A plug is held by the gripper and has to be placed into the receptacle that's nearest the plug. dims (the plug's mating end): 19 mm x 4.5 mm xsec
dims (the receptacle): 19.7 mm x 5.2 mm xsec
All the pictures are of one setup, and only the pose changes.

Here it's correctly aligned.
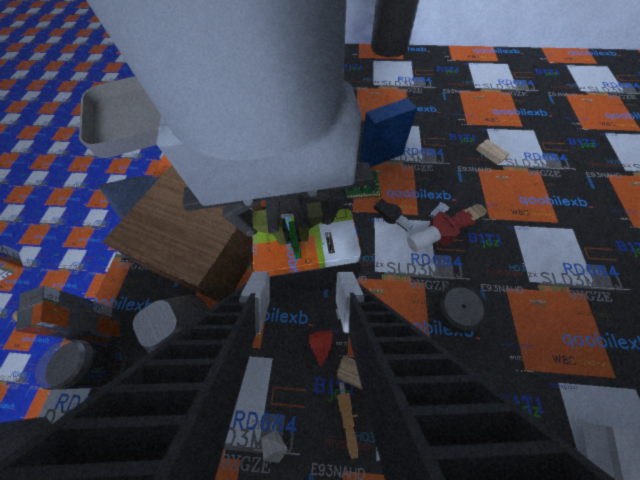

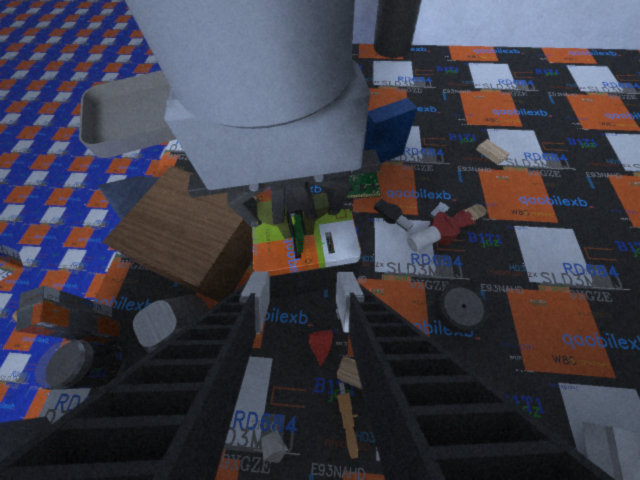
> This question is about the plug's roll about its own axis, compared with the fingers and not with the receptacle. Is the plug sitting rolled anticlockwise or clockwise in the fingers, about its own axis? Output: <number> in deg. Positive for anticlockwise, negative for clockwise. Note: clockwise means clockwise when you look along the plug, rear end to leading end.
0

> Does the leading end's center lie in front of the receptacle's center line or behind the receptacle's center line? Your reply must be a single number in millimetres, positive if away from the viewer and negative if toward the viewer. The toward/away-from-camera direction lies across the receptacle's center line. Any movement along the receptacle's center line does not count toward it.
+1.4
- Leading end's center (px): (298, 242)
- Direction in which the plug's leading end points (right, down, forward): [-0.08, 0.49, 0.87]
